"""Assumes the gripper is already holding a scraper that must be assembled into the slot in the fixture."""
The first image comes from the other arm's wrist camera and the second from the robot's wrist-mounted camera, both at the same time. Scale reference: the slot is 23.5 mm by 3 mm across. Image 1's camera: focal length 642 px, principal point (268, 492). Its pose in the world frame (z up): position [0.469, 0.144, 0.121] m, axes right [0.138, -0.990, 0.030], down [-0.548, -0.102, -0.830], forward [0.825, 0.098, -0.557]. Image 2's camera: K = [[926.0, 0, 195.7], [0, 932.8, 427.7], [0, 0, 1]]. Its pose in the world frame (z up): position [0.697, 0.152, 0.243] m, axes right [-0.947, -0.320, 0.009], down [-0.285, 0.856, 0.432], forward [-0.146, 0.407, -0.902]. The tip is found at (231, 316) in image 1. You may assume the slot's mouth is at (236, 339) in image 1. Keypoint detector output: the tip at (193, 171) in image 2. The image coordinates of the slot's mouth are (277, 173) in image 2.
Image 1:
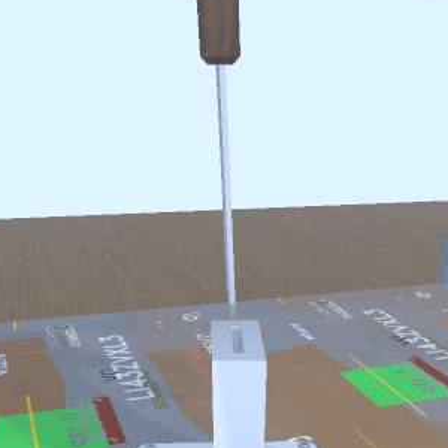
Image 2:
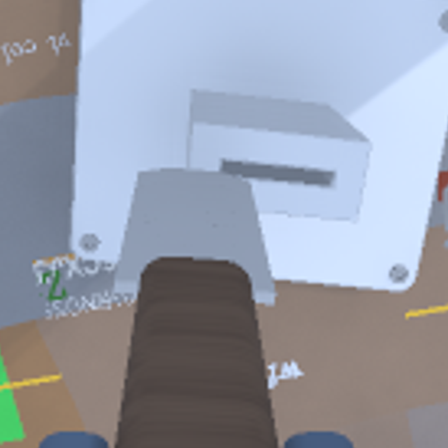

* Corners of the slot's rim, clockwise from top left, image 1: (231, 326), (239, 326), (243, 352), (233, 352)
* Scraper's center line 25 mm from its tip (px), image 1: (228, 241)
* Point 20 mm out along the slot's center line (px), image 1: (237, 276)
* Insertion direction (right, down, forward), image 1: [-0.03, 0.83, 0.56]
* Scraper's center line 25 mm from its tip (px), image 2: (194, 202)
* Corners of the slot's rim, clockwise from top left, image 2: (222, 160), (334, 172), (331, 187), (220, 175)
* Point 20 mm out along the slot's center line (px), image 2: (286, 193)
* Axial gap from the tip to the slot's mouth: 1.6 mm
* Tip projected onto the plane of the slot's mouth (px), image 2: (193, 170)
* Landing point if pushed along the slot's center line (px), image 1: (231, 321)
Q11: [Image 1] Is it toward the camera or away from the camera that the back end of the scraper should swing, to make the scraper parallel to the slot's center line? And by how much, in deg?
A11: 0°
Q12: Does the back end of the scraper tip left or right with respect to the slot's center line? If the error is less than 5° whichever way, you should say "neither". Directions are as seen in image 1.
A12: neither
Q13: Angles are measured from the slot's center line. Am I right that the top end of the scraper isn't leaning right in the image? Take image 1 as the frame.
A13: Yes
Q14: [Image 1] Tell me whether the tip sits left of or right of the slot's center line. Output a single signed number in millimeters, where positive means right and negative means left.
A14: -1.7
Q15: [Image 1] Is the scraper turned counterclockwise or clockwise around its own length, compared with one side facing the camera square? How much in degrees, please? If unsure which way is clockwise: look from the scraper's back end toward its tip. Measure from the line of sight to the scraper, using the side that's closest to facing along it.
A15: 3° counterclockwise
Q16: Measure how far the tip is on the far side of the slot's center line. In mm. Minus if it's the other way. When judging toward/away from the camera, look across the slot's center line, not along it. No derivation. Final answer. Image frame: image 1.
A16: 17.4
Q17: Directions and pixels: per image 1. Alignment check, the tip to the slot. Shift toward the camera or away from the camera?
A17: Toward
